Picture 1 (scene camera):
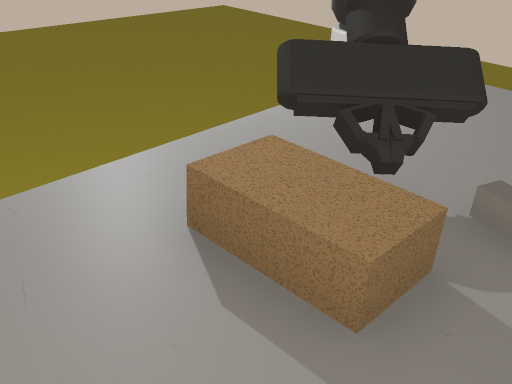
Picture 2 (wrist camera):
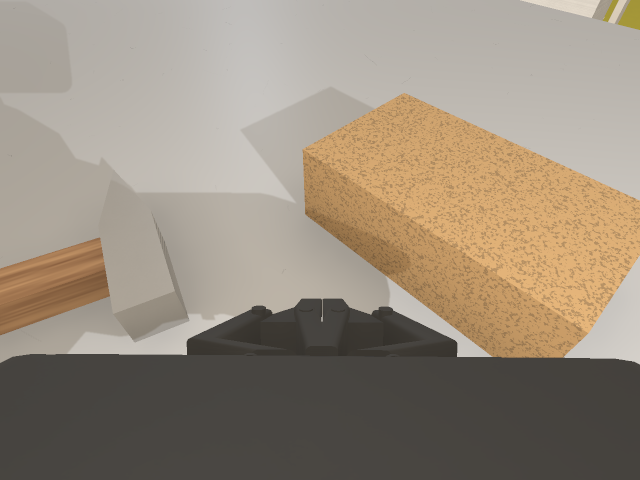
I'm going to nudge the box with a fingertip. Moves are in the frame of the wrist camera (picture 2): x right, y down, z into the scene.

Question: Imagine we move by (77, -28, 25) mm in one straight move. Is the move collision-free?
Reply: No
